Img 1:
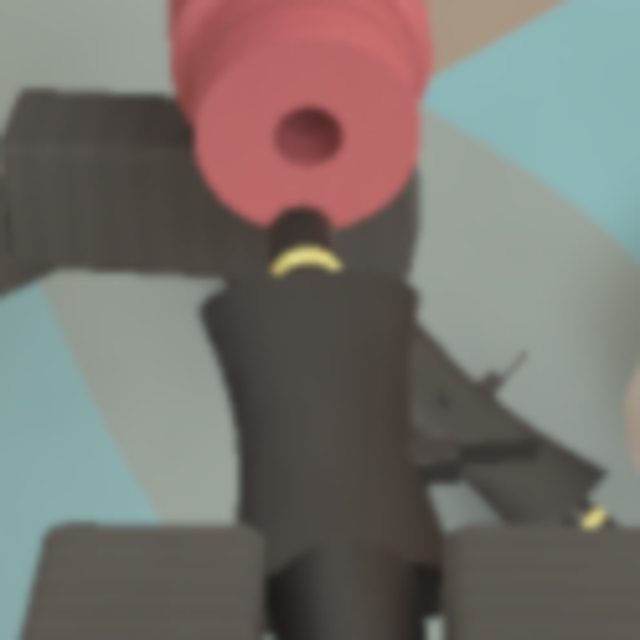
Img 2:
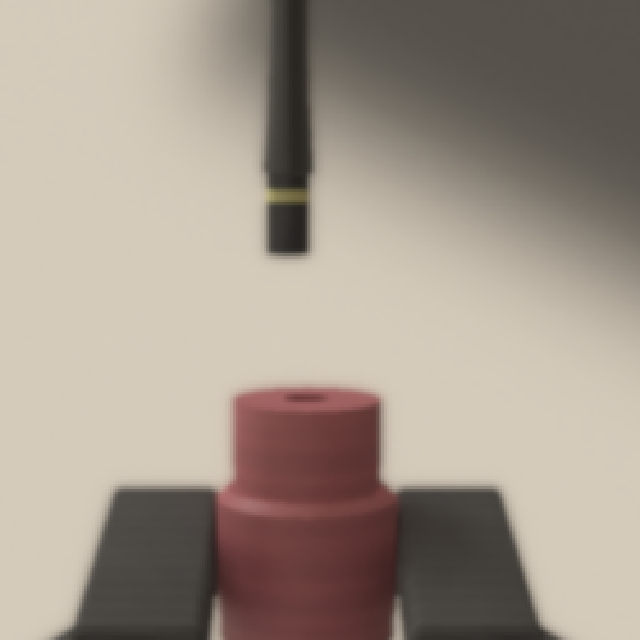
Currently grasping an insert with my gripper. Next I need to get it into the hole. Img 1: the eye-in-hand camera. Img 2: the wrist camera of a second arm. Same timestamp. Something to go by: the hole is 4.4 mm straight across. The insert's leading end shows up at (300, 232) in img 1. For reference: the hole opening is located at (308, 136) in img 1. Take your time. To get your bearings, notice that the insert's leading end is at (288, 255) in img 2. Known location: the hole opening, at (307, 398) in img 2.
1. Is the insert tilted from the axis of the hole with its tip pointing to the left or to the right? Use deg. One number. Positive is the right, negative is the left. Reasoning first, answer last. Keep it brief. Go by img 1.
Tip at (300, 232)
30 mm back along its center line: (341, 565)
If it were straight, that would be at (328, 563)
The difference has a component of 12.3 px to the right
At about 19.9 px/mm, that's 12.3 / 19.9 = 0.6 mm
Its tail end leans asin(0.6 / 30) = 1° that way, so its tip points to the left
So: -1

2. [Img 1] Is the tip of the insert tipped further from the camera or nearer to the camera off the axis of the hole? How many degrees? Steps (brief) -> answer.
If it were straight, the insert would be seen about 34° from end-on
It's seen about 34° from end-on
Its tail end leans 34 - 34 = 0°
So: 0 degrees

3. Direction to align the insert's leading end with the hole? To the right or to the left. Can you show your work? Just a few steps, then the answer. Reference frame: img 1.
Tip at (300, 232), hole at (308, 136)
Gap along the axis ≈ 13.3 mm
Pushed straight in, it lands at (290, 113)
Its miss has a component of 16.1 px to the left
Scale that way ≈ 16.06 px/mm
Offset = 16.1 / 16.06 = 1.0 mm
So: Right

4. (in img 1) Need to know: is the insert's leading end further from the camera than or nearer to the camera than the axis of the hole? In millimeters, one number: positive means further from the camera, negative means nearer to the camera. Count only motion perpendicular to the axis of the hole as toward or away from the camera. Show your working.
Img 1: tip at (300, 232), hole at (308, 136)
Img 2: tip at (288, 255), hole at (307, 398)
Let g be the gap along the axis, d the offset away from img 1's camera, and s the offset to the right in img 1
s ≈ -1.0 mm
In img 1 it looks 5.5 mm out along the axis: 0.53 g + 0.85 d = 5.5
In img 2 it looks 13.0 mm out along the axis: 0.99 g + 0.01 d + 0.17 s = 13.0
Solving: g = 13.3 mm, d = -1.8 mm
So: -1.8
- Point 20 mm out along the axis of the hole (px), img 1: (325, 322)
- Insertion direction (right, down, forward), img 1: [-0.05, -0.59, 0.80]
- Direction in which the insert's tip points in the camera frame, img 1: [-0.07, -0.60, 0.80]
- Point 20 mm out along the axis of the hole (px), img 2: (307, 181)
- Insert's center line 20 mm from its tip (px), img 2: (288, 28)
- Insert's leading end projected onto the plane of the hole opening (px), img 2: (288, 400)
